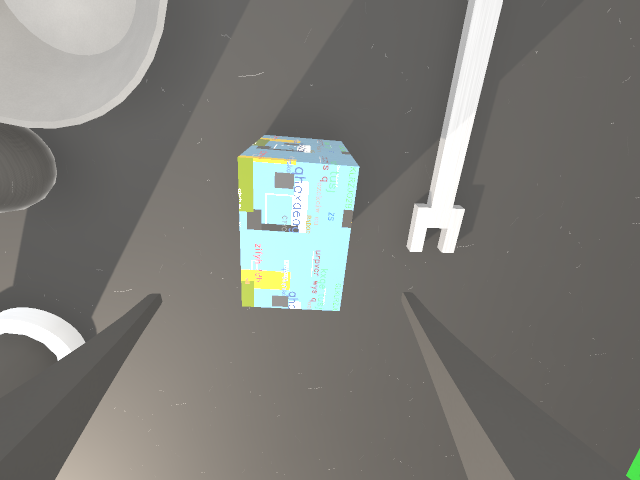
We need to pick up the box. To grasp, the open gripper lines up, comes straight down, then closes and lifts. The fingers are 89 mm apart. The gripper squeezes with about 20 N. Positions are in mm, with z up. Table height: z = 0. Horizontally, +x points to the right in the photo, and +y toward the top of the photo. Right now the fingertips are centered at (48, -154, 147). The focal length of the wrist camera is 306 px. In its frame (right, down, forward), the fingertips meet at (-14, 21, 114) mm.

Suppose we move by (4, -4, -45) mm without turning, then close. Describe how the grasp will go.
The fingers miss it, and close on air.
